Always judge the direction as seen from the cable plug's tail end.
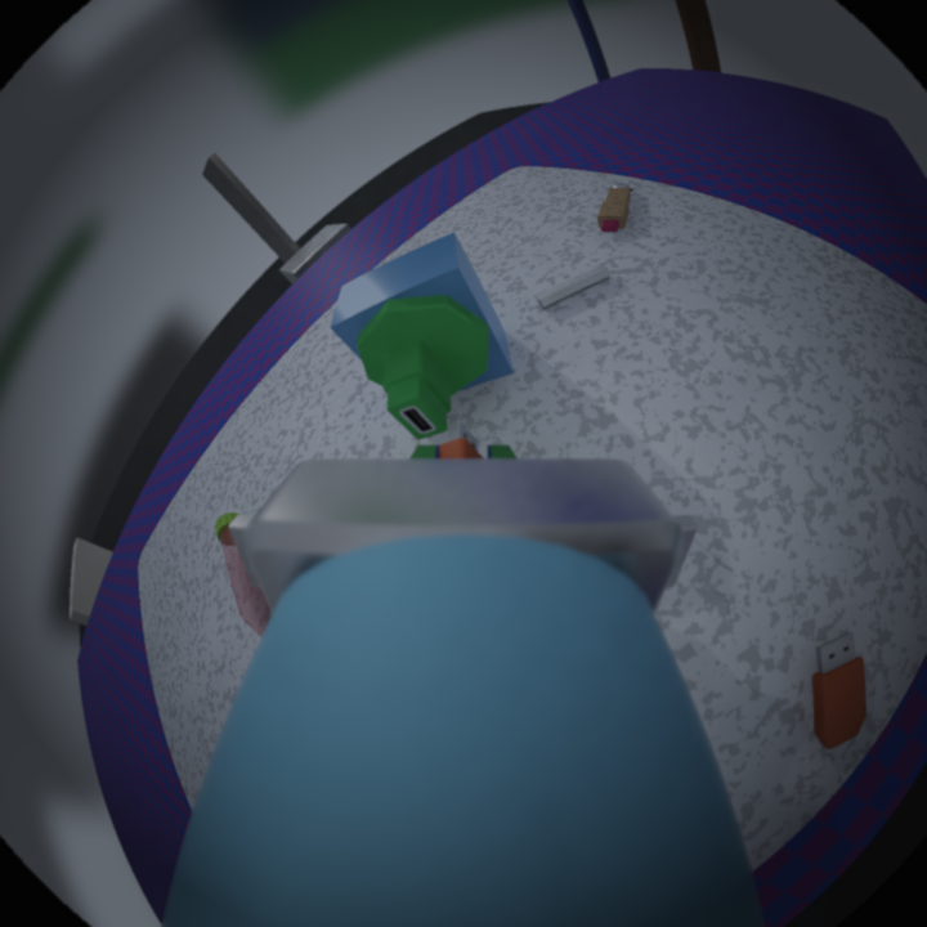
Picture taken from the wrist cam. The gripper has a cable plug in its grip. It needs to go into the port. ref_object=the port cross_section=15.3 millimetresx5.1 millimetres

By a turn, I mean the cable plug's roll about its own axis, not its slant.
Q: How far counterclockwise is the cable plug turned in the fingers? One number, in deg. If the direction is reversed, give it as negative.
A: 29
